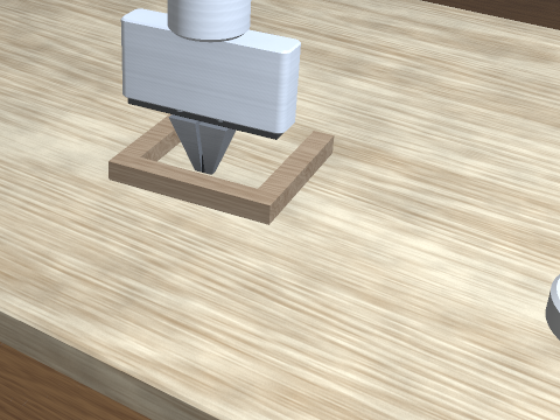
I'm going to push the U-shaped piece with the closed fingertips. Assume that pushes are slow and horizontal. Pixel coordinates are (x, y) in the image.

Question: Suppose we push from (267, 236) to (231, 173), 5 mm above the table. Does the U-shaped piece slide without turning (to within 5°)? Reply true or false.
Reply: false
